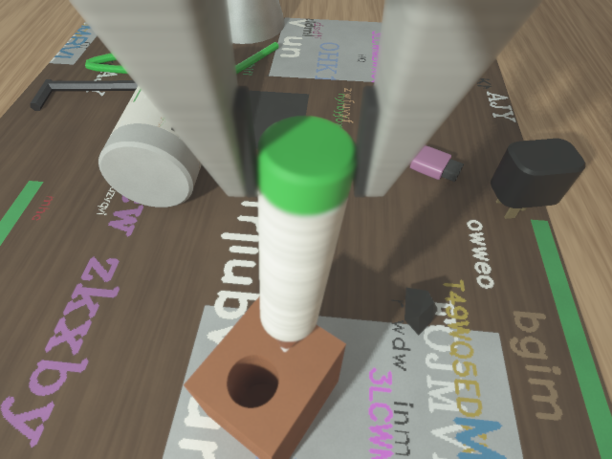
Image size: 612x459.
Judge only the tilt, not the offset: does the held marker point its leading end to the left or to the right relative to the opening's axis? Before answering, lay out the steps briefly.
Leading end at (285, 349)
50 mm back along its center line: (292, 283)
If it were straight, that would be at (277, 282)
The difference has a component of 14.4 px to the right
At about 3.66 px/mm, that's 14.4 / 3.66 = 3.9 mm
Its top leans asin(3.9 / 50) = 4° that way, so its leading end points to the left
Final answer: left
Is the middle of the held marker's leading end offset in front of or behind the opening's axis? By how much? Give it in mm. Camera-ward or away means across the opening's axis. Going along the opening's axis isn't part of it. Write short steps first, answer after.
Leading end at (285, 349), opening at (252, 380)
Gap along the axis ≈ 2.8 mm
Pushed straight in, it lands at (285, 352)
Its miss has a component of 19.2 px away from the viewer
Scale that way ≈ 2.68 px/mm
Offset = 19.2 / 2.68 = 7.2 mm
Final answer: behind, 7.2 mm
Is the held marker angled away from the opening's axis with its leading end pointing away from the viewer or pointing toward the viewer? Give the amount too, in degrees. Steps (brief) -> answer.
Leading end at (285, 349)
50 mm back along its center line: (292, 283)
If it were straight, that would be at (277, 282)
The difference has a component of 4.1 px toward the viewer
At about 3.21 px/mm, that's 4.1 / 3.21 = 1.3 mm
Its top leans asin(1.3 / 50) = 1° that way, so its leading end points away from the viewer
Final answer: away, 1°
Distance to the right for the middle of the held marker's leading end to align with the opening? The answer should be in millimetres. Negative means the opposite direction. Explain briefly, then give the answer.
Leading end at (285, 349), opening at (252, 380)
Gap along the axis ≈ 2.8 mm
Pushed straight in, it lands at (285, 352)
Its miss has a component of 37.8 px to the right
Scale that way ≈ 2.75 px/mm
Offset = 37.8 / 2.75 = 13.7 mm
Final answer: -13.7
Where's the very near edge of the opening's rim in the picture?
(257, 407)
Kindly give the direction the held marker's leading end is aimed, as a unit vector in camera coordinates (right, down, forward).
[-0.08, 0.60, 0.80]
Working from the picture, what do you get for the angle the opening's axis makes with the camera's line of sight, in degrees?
18°
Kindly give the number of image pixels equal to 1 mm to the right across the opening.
2.8
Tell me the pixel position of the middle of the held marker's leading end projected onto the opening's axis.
(252, 378)
